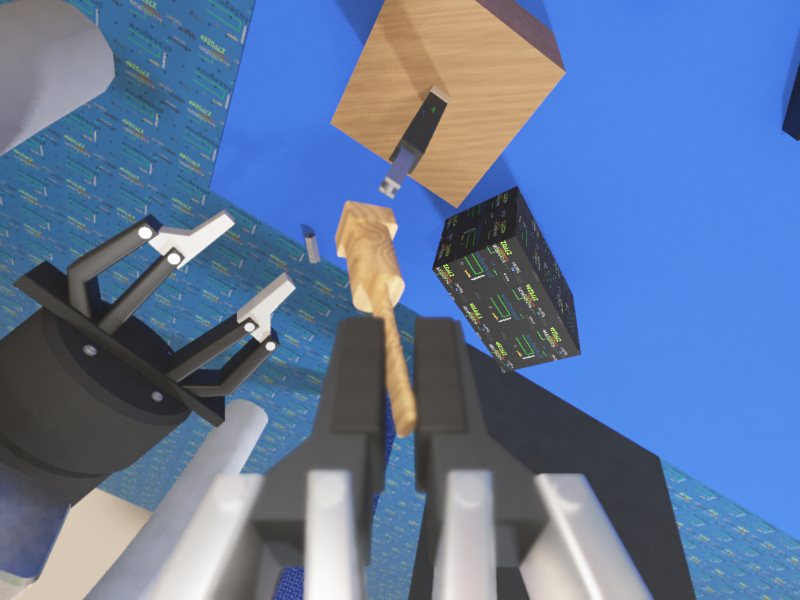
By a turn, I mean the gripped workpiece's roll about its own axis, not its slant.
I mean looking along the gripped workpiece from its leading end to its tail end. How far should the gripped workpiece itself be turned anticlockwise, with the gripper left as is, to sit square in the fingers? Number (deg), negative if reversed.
-20
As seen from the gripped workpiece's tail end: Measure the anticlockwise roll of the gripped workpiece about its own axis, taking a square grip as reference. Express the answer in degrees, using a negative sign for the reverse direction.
-20
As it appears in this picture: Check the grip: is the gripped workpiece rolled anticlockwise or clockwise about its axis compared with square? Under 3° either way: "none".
clockwise
